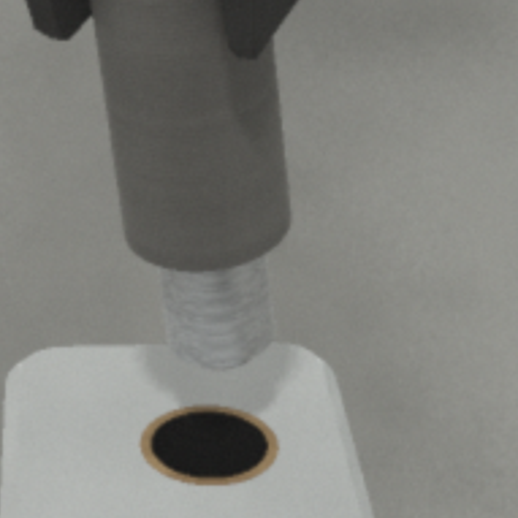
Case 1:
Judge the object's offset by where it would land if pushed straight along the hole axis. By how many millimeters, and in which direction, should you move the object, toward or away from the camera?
3.9 mm toward the camera
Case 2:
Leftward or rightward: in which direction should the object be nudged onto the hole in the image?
Leftward
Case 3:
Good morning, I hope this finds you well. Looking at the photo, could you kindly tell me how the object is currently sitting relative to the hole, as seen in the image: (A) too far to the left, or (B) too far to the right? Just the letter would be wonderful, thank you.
B
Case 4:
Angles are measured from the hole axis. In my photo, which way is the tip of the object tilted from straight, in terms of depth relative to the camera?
Away from the camera
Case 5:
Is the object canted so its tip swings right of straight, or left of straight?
Right
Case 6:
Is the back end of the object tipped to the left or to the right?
left
